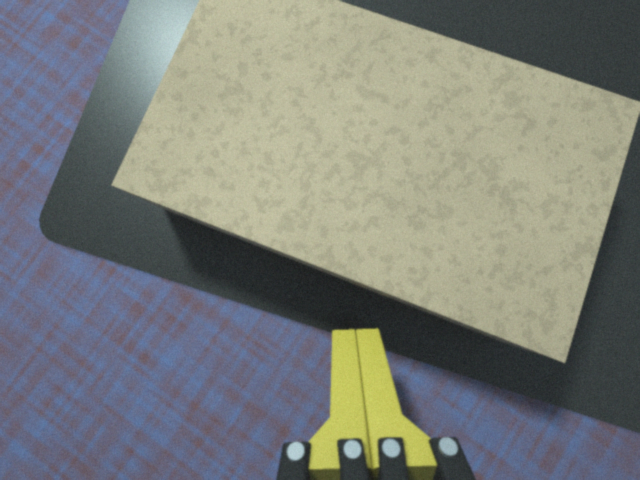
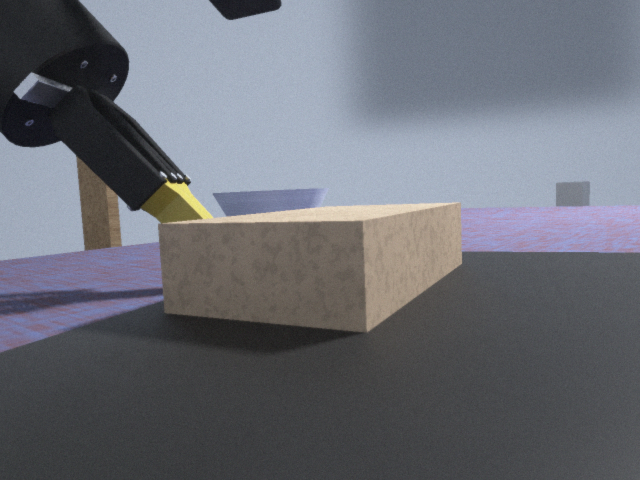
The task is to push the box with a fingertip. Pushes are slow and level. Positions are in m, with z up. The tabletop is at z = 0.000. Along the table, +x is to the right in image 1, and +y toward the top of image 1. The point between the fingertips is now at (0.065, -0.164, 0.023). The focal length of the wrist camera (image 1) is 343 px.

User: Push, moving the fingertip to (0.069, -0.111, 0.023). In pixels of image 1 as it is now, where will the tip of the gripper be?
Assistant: (361, 213)

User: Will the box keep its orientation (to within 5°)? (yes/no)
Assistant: yes
